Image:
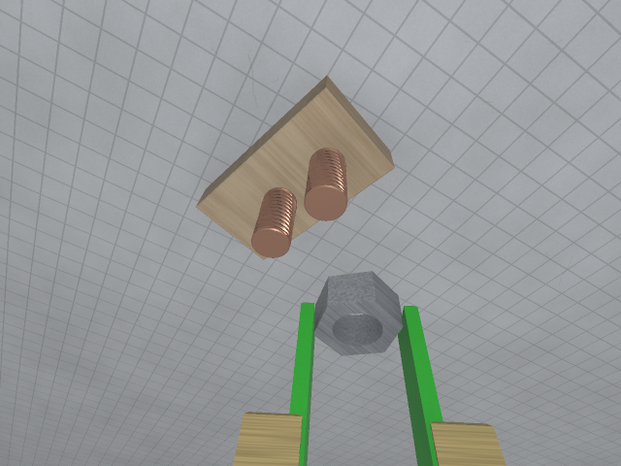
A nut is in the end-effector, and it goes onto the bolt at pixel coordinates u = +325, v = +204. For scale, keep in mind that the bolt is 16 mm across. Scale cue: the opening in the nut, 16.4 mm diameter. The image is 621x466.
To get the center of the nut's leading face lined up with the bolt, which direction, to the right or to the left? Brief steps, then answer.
Leading end at (355, 299), bolt at (325, 204)
Gap along the axis ≈ 20.4 mm
Pushed straight on, it lands at (353, 260)
Its miss has a component of 27.8 px to the right
Scale that way ≈ 2.65 px/mm
Offset = 27.8 / 2.65 = 10.5 mm
=> left
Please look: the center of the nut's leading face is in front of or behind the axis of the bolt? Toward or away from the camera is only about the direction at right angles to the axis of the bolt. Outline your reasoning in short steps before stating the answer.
Leading end at (355, 299), bolt at (325, 204)
Gap along the axis ≈ 20.4 mm
Pushed straight on, it lands at (353, 260)
Its miss has a component of 56.3 px away from the viewer
Scale that way ≈ 2.08 px/mm
Offset = 56.3 / 2.08 = 27.1 mm
=> behind
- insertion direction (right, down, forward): [0.06, -0.62, 0.79]
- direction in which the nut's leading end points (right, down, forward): [0.06, -0.59, 0.81]
